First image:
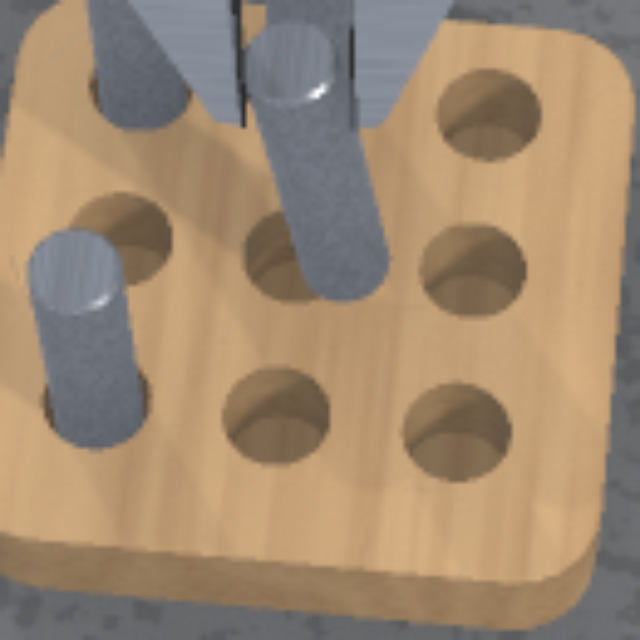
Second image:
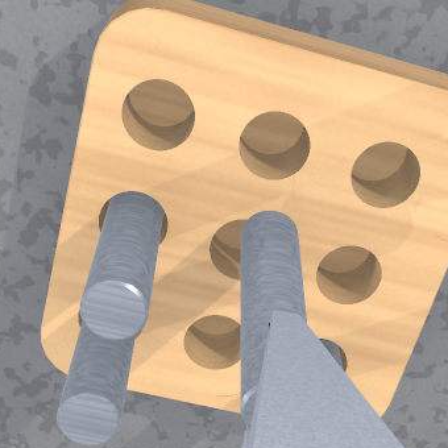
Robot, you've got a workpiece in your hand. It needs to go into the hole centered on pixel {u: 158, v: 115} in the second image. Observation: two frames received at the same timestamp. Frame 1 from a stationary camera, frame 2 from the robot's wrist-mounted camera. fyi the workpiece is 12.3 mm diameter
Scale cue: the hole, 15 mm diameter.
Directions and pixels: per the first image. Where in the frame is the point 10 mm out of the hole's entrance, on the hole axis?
(490, 79)
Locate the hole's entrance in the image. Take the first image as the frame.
(488, 114)
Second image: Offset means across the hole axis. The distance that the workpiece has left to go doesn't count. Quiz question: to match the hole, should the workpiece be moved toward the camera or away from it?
Toward it
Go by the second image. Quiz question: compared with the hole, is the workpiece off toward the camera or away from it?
Away from it
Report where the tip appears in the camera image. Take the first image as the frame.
(346, 264)
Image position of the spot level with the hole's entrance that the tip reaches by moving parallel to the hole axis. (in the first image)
(346, 282)
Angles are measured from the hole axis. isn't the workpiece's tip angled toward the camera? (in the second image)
yes
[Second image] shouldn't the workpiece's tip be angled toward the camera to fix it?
no
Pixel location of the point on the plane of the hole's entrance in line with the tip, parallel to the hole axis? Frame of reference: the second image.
(268, 223)
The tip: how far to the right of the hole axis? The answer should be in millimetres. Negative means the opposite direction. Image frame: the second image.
23.7
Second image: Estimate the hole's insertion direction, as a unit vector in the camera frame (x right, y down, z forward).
[-0.04, -0.49, 0.87]
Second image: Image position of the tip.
(269, 234)
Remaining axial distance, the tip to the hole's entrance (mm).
5.6 mm
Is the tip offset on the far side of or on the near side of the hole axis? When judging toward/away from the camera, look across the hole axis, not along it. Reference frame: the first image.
Near side
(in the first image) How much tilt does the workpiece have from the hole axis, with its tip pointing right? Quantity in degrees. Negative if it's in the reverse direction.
6
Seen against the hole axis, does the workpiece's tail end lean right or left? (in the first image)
Left
